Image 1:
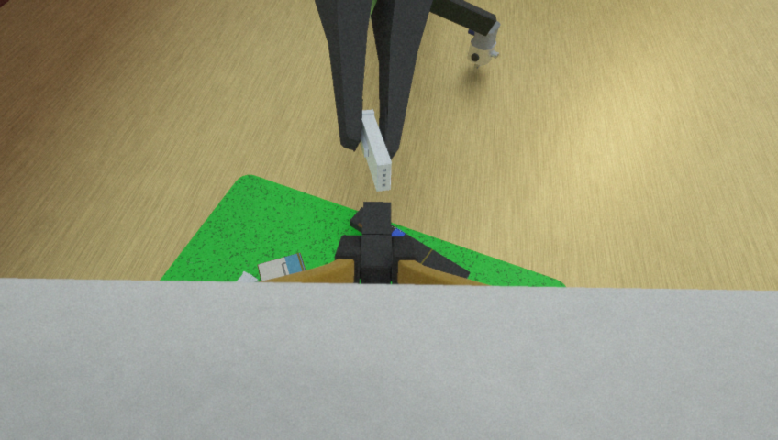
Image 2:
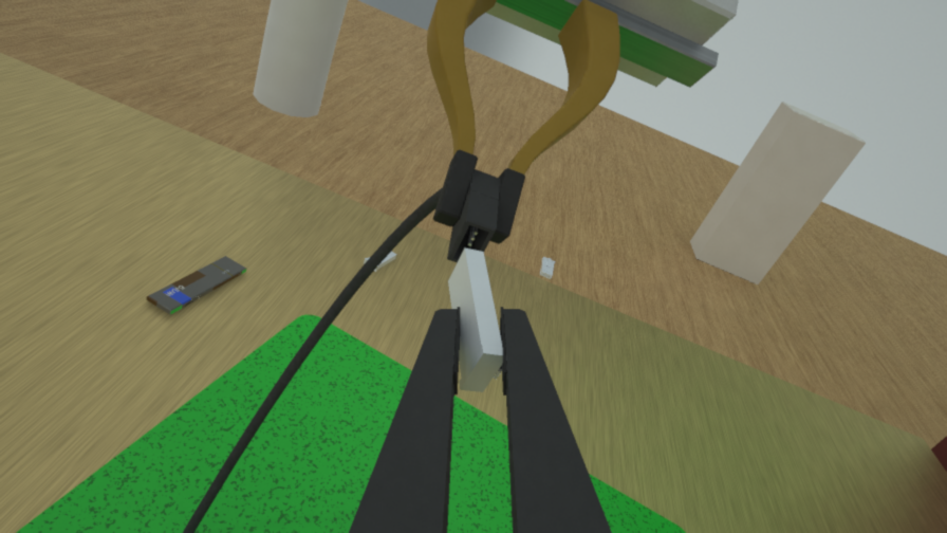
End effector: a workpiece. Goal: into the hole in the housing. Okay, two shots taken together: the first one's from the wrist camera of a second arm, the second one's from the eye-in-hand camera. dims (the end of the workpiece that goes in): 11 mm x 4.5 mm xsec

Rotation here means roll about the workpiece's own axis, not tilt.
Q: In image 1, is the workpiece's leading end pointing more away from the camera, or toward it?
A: Toward

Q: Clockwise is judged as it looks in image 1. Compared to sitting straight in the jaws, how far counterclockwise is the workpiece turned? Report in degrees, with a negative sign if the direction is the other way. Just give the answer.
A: +22

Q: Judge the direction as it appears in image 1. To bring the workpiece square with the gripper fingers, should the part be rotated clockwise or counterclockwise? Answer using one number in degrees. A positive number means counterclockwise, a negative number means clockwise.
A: -22

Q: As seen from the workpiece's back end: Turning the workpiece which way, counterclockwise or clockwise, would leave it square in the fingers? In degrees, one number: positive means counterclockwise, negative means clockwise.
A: +22

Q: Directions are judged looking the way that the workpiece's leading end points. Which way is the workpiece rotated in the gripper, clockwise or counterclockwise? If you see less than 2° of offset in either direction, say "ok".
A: Clockwise
